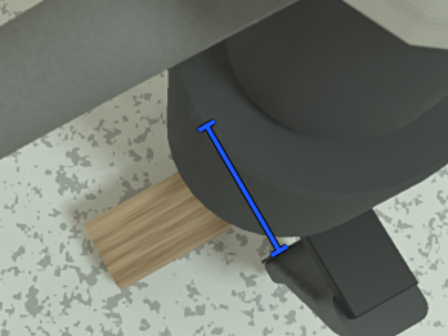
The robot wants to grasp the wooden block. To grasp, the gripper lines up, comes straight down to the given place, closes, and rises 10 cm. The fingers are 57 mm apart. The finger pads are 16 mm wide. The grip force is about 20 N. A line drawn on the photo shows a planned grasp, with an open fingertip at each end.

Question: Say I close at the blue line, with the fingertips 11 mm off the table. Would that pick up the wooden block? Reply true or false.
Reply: false
